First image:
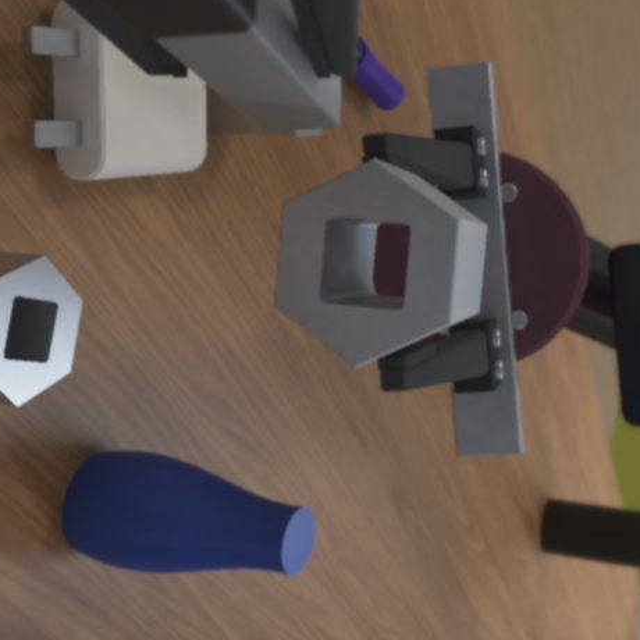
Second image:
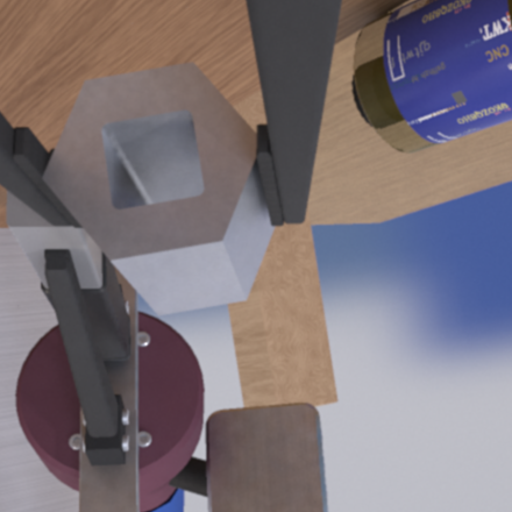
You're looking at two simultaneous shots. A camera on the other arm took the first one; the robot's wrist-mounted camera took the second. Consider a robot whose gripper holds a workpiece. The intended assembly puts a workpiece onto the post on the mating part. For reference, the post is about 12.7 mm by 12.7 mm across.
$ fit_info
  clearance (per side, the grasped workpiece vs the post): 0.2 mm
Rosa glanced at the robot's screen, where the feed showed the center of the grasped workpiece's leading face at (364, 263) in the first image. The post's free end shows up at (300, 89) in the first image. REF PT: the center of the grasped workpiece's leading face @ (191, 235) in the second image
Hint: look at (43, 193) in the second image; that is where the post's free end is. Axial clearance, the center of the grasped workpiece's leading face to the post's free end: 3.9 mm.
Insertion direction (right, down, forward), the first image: [-0.16, -0.18, -0.97]
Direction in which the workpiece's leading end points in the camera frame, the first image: [-0.17, -0.01, -0.98]
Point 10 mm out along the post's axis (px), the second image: (33, 170)
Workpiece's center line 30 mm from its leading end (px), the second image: (156, 167)
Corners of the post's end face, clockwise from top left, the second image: (7, 160), (79, 161), (79, 227), (6, 227)
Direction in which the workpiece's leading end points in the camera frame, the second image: [0.02, 0.16, 0.99]
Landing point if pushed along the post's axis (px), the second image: (191, 243)
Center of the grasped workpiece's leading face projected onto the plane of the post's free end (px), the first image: (358, 259)
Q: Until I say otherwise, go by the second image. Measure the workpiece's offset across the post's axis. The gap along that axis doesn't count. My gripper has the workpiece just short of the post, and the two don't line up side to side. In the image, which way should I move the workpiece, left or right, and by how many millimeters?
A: Left, 24 mm
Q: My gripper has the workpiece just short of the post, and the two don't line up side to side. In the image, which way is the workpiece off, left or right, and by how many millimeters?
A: Right, 24 mm
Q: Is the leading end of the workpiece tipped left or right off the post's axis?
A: Right
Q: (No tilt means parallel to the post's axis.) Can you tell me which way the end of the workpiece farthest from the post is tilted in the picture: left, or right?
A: Left
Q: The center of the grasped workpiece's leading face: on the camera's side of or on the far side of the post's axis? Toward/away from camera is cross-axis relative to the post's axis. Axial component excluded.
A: Camera's side
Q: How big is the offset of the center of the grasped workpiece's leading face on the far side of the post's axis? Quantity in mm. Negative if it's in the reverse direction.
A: -15
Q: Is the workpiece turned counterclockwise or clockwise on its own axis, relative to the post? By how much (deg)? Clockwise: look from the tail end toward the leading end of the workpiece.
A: Counterclockwise, 7°
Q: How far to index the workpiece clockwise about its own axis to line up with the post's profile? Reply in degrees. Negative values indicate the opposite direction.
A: +7
